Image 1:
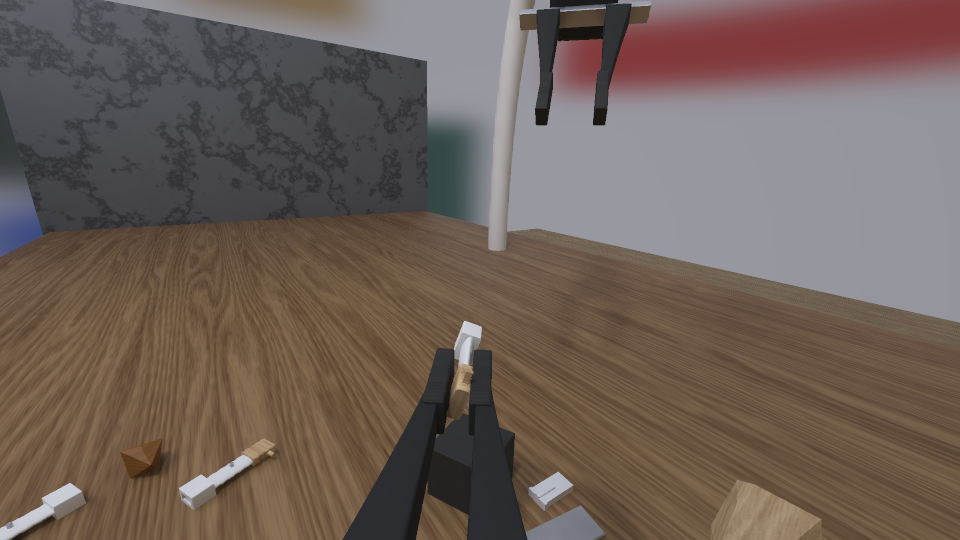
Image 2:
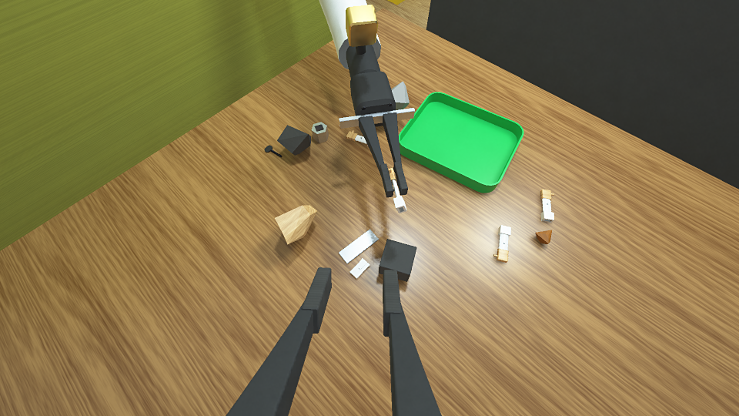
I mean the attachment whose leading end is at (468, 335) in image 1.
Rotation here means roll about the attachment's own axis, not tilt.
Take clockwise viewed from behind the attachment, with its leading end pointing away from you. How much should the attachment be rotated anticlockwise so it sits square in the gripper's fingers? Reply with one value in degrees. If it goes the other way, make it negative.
18.7

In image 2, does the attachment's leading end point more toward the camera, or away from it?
toward

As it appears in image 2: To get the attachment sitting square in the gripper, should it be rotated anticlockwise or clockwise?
clockwise

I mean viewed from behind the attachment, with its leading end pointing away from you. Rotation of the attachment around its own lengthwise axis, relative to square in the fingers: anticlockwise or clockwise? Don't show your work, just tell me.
clockwise
